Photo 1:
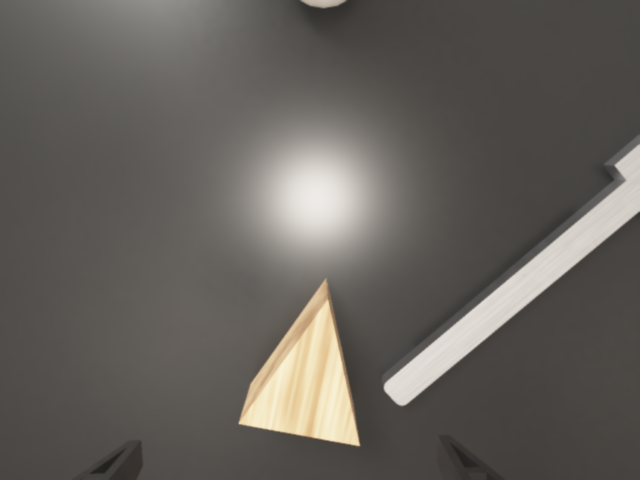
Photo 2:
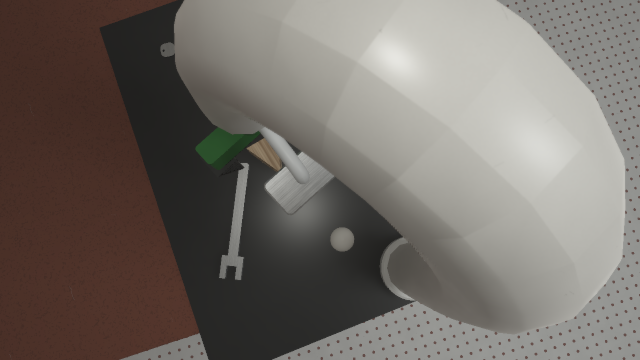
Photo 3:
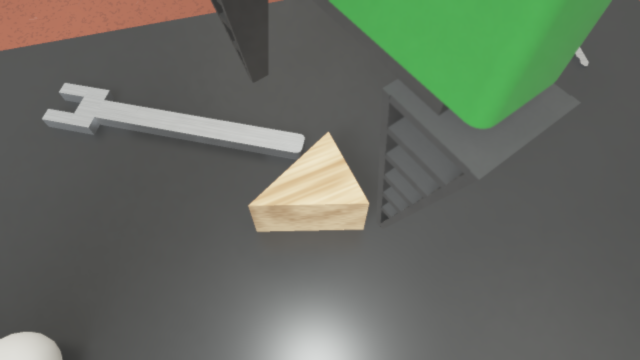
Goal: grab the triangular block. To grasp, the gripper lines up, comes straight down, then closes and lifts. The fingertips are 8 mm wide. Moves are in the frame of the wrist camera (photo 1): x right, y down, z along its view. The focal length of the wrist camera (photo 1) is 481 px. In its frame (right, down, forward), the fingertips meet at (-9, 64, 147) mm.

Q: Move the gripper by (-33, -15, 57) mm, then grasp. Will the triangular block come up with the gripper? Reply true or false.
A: false

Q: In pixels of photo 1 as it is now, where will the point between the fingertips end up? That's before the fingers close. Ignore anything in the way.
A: (221, 355)

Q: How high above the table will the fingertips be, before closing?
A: 19 mm

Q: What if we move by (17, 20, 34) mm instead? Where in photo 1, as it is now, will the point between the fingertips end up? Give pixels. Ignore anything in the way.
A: (341, 463)
